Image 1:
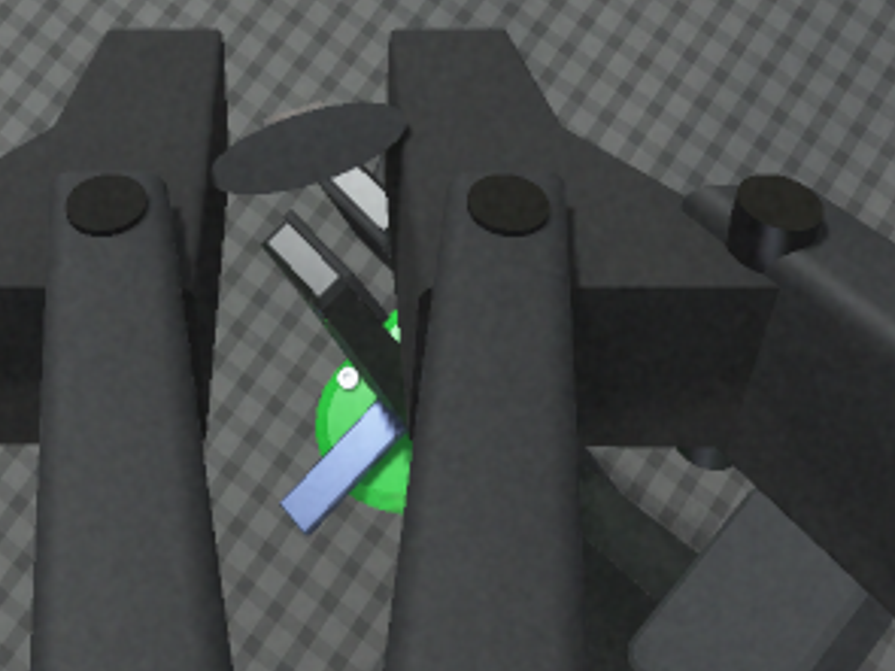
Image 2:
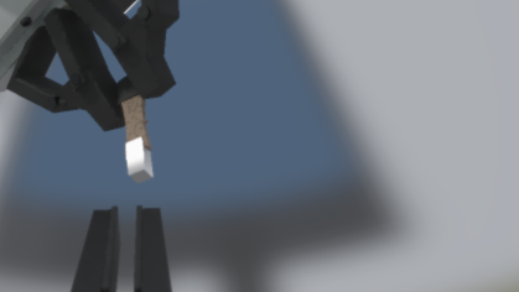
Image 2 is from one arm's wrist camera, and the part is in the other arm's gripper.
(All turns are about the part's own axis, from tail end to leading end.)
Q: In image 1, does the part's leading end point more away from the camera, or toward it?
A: Away
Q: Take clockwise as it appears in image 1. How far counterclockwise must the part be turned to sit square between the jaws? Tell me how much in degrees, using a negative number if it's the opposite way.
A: -17
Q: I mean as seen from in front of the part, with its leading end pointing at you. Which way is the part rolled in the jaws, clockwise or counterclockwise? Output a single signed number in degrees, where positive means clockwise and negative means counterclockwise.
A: 17
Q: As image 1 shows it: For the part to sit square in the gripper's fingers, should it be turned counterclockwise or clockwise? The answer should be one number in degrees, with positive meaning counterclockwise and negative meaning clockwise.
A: -17
